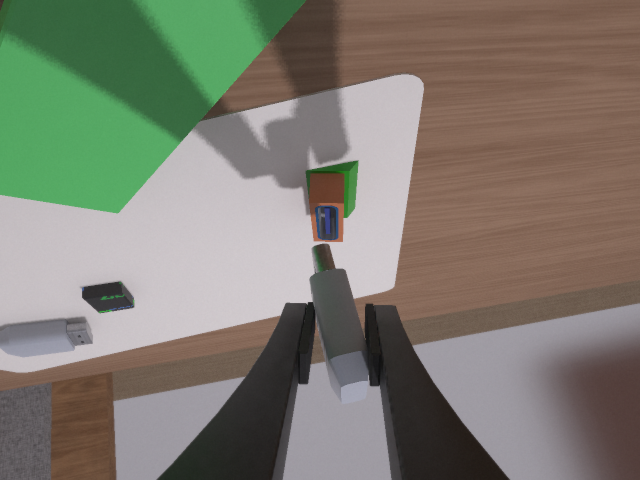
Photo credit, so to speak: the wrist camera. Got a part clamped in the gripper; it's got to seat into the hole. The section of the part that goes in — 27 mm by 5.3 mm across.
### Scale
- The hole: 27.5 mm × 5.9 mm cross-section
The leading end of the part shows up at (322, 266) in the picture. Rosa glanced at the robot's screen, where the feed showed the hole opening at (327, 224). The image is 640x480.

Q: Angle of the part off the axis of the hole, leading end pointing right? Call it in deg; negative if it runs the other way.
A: -14.2
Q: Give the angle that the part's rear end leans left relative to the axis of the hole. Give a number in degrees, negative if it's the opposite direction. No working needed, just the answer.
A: -14.2
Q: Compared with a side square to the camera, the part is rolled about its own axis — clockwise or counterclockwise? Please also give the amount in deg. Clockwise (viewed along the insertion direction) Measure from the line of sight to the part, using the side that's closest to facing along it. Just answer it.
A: 4.2 deg clockwise
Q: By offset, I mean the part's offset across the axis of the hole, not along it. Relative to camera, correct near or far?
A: Far
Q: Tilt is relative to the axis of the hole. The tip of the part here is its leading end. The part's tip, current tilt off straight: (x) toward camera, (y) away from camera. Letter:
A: y
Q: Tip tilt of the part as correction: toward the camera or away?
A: As correction, the tip should be tilted 9.7° toward the camera.
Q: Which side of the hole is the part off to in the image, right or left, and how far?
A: Left, 1.3 mm
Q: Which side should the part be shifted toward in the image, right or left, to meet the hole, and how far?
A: Right, 1.3 mm
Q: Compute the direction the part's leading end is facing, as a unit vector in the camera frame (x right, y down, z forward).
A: [-0.21, -0.83, 0.52]
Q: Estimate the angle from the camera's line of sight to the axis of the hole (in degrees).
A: 65.8
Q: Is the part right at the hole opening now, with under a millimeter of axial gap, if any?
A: no
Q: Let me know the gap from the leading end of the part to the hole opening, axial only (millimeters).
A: 21.4
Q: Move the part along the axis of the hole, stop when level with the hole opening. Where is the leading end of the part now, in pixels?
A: (324, 203)
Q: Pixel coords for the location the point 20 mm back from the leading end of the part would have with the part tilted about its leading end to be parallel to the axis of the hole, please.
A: (319, 331)
